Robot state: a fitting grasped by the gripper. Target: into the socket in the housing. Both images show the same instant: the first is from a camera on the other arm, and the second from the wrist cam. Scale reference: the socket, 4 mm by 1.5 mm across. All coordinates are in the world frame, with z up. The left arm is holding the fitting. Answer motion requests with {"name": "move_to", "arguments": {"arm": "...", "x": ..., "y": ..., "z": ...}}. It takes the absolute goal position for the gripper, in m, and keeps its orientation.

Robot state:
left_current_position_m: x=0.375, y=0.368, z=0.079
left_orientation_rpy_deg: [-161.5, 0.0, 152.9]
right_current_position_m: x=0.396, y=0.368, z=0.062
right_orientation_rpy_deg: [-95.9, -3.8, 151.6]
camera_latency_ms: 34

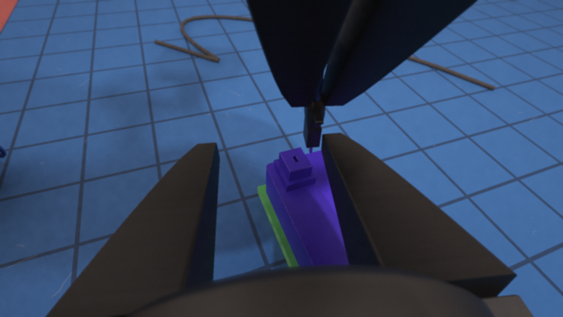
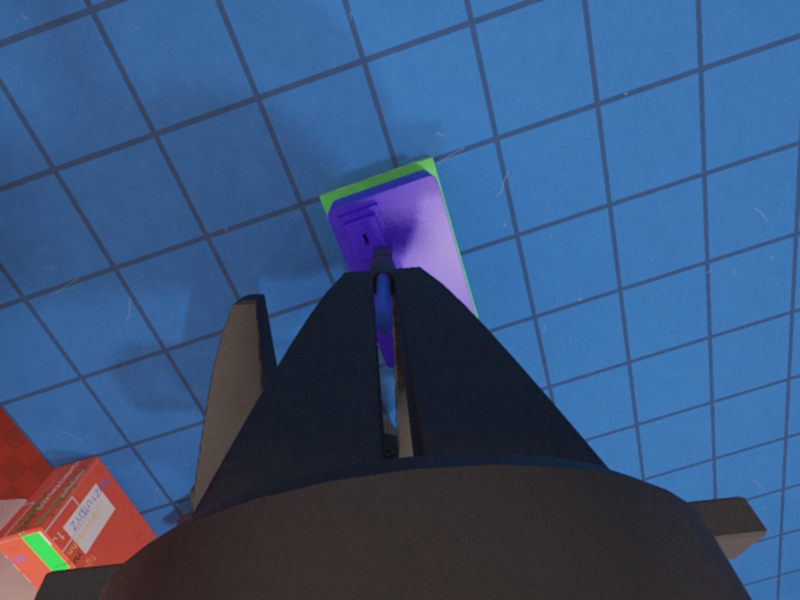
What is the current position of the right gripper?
x=0.396, y=0.368, z=0.062
